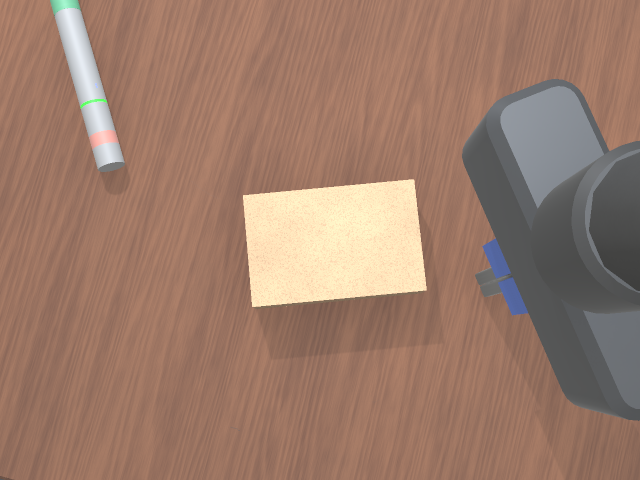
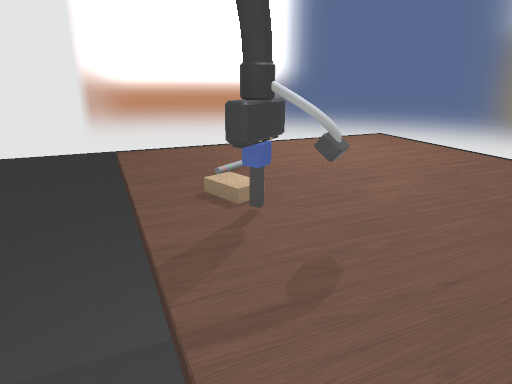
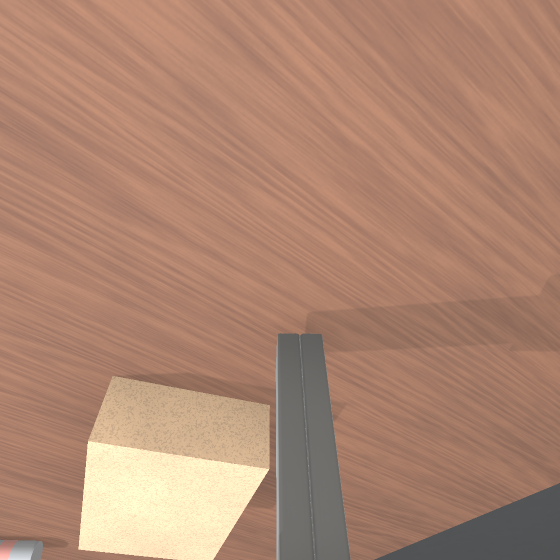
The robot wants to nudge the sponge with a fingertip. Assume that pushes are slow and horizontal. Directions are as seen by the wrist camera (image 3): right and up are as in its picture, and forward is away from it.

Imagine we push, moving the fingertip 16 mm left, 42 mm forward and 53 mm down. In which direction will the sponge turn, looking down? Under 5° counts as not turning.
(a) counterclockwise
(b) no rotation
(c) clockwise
c

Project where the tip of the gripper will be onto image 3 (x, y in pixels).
(256, 455)

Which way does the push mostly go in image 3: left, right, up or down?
down
